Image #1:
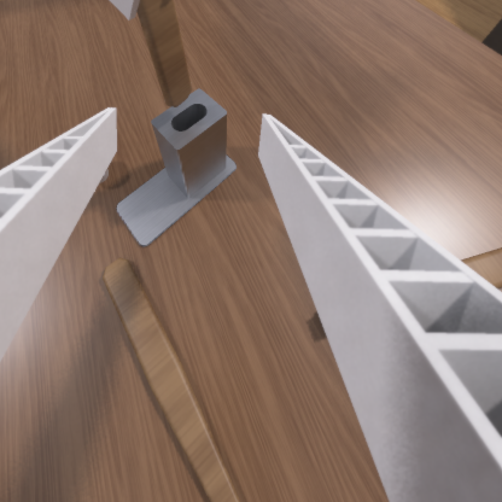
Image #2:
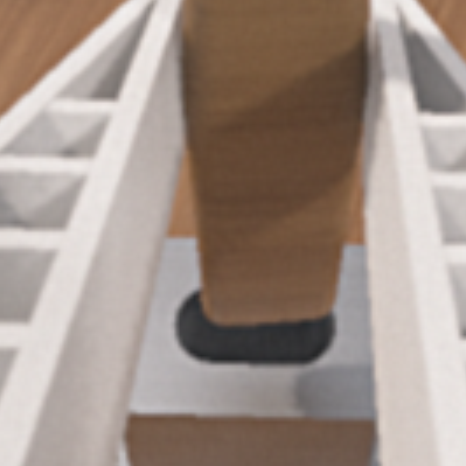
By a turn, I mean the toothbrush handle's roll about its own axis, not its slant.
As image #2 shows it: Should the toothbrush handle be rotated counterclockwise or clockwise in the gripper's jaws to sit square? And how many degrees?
7° clockwise
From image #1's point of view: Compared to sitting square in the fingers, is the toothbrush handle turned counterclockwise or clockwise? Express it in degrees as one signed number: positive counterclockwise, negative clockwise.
7
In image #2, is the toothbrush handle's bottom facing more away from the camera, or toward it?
Away
